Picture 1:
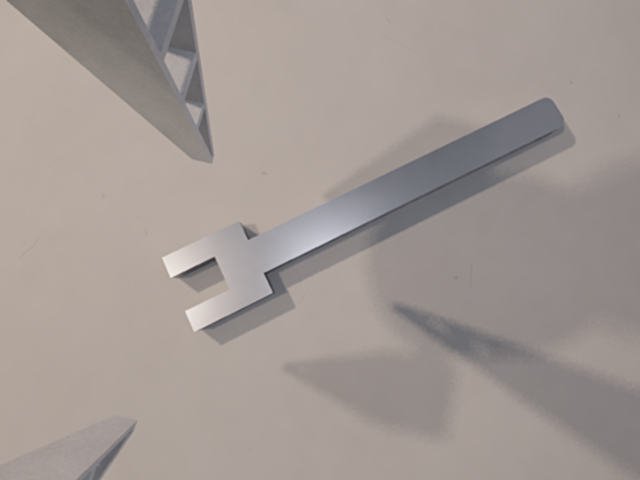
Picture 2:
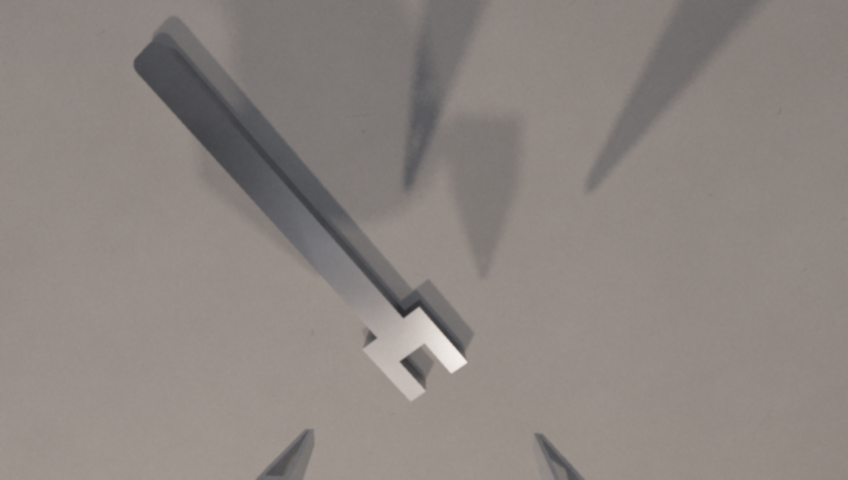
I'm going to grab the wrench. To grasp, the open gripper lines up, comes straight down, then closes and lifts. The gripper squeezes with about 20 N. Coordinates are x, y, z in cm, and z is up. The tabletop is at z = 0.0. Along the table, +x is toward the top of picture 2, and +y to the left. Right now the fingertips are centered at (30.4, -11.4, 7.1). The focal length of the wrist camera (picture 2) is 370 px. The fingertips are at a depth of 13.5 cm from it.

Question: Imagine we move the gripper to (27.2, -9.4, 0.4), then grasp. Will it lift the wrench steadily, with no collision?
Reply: No.
